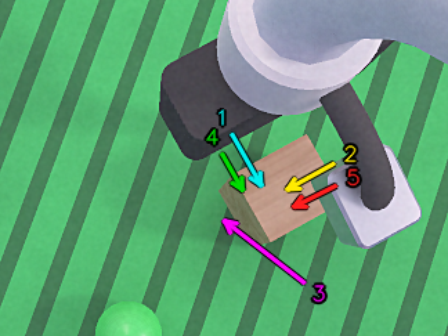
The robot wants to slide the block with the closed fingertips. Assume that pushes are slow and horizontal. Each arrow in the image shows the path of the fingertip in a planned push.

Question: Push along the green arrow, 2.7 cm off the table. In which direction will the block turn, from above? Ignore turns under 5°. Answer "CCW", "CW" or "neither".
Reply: CCW
